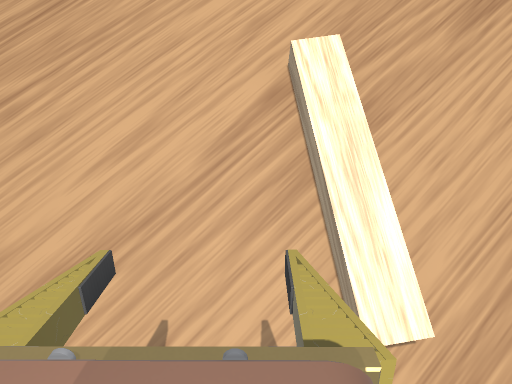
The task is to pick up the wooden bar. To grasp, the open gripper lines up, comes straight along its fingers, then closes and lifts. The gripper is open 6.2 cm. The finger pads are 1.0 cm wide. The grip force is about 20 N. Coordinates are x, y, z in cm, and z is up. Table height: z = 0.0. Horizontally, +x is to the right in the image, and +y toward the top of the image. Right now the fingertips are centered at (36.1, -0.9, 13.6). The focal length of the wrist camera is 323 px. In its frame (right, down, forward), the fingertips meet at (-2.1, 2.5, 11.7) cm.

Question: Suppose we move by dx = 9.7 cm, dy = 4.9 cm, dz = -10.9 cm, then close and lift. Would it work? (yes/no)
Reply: yes

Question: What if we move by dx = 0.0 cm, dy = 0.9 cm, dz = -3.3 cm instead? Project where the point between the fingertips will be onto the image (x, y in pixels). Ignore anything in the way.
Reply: (212, 252)

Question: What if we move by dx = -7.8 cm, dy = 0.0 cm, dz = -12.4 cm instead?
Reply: (121, 284)

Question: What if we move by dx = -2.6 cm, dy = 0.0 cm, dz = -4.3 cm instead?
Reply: (160, 273)

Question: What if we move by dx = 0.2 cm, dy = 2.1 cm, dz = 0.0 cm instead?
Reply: (207, 207)

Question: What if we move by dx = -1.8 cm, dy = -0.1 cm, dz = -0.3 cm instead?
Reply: (151, 265)

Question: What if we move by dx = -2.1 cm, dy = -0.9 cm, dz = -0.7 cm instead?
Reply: (144, 288)

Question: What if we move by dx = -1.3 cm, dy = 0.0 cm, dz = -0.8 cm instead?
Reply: (169, 264)

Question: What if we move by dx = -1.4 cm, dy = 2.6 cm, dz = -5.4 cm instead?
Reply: (194, 225)
